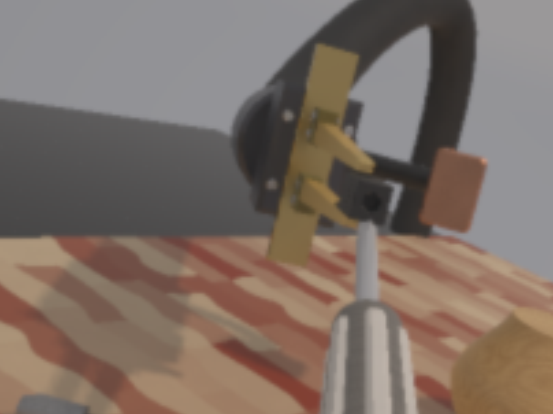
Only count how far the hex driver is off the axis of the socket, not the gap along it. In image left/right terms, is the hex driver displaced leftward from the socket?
Yes

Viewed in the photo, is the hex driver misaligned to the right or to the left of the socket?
Left

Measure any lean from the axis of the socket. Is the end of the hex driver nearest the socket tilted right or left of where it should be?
right

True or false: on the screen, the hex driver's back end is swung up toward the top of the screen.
False

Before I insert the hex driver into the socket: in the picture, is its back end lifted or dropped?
Dropped

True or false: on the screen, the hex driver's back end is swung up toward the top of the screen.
False

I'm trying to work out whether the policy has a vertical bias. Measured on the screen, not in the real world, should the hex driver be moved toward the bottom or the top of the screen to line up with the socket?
Top
